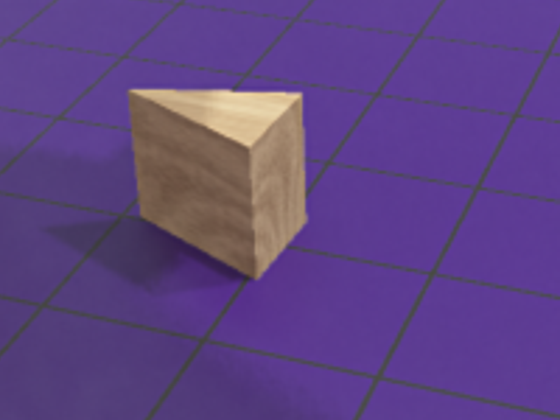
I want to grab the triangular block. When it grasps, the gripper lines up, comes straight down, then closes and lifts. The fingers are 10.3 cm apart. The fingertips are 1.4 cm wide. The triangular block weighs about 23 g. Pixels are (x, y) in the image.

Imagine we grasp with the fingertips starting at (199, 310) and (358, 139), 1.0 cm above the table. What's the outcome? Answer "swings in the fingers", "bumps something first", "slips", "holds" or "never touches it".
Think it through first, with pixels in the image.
Way in: clear.
The fingers overlap it by 3.5 cm from their tips.
Width at the pads: 3.3 cm
Once gripped, the pads press on it head-on.
Weight: about 23 g
Center of mass: (229, 175), 1.5 cm horizontally from the middle of where it's gripped
The pads can hold that.
Answer: holds
